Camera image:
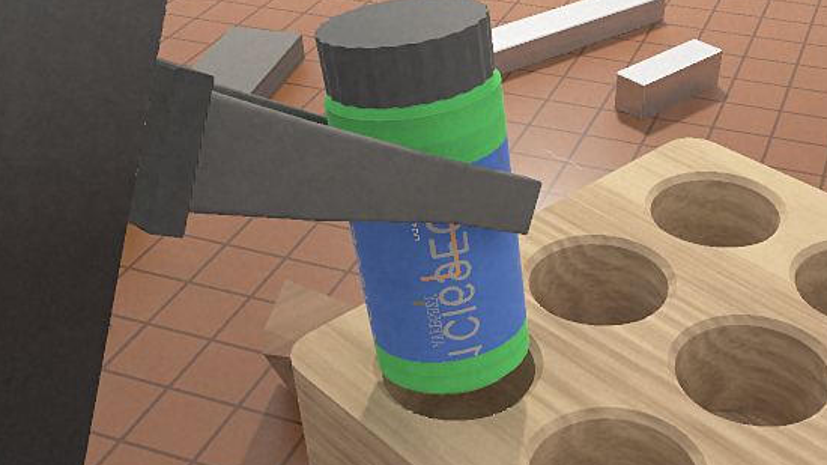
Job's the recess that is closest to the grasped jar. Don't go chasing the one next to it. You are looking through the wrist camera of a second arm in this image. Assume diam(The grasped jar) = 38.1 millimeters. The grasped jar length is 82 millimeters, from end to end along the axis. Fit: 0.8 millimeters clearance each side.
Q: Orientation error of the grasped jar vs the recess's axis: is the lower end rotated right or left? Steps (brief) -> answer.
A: Lower end at (454, 355)
50 mm back along its center line: (424, 167)
If it were straight, that would be at (448, 179)
The difference has a component of 23.1 px left
At about 4.54 px/mm, that's 23.1 / 4.54 = 5.1 mm
Its top leans asin(5.1 / 50) = 6° that way, so its lower end points right
=> Right
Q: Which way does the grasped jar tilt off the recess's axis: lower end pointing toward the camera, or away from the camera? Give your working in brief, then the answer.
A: Lower end at (454, 355)
50 mm back along its center line: (424, 167)
If it were straight, that would be at (448, 179)
The difference has a component of 15.2 px away from the camera
At about 2.33 px/mm, that's 15.2 / 2.33 = 6.5 mm
Its top leans asin(6.5 / 50) = 7° that way, so its lower end points toward the camera
=> Toward
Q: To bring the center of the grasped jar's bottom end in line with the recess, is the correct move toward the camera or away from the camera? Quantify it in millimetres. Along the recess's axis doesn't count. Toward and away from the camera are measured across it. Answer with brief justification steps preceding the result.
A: Lower end at (454, 355), recess at (458, 362)
Gap along the axis ≈ 5.2 mm
Pushed straight in, it lands at (455, 370)
Its miss has a component of 8.8 px toward the camera
Scale that way ≈ 2.55 px/mm
Offset = 8.8 / 2.55 = 3.5 mm
=> Away, 3.5 mm
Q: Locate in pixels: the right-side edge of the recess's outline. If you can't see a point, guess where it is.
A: (535, 359)
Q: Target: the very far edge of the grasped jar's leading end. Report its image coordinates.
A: (454, 320)
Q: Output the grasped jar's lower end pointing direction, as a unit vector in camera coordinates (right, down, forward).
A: [0.11, 0.81, 0.57]
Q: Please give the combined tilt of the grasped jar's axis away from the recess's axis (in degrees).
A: 10°
